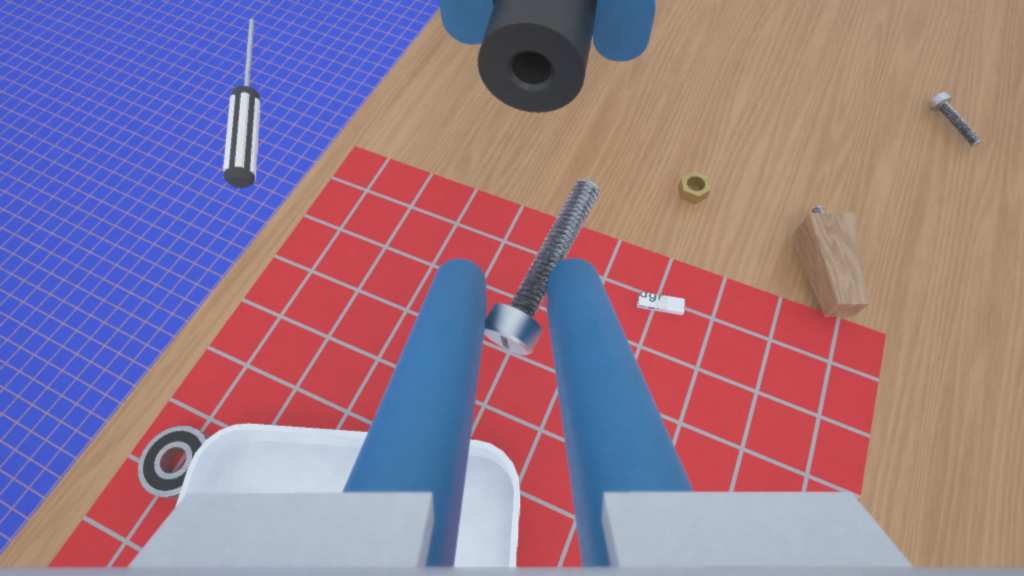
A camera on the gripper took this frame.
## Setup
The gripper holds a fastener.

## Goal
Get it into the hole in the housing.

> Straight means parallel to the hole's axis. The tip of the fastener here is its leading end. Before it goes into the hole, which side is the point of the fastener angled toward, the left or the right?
It's angled toward the right.
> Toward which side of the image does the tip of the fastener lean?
Right
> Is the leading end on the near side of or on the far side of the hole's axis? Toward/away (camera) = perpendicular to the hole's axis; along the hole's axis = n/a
far side
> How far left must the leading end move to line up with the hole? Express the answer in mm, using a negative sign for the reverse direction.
16.0
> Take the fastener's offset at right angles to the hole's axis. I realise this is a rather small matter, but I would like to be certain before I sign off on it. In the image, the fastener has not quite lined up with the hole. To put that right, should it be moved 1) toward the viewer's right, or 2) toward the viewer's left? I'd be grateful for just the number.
2
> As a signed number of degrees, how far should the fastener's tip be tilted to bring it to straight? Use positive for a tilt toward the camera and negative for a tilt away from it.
-9°
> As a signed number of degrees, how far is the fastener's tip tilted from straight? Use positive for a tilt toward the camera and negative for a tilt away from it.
+9°
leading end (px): (588, 187)
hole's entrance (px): (530, 71)
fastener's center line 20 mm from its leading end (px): (548, 260)
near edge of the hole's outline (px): (532, 54)
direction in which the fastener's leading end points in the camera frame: [0.46, -0.83, 0.31]
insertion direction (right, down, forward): [0.19, -0.86, 0.47]
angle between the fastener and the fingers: 55 degrees
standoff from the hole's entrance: 2.7 mm
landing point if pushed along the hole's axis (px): (589, 177)
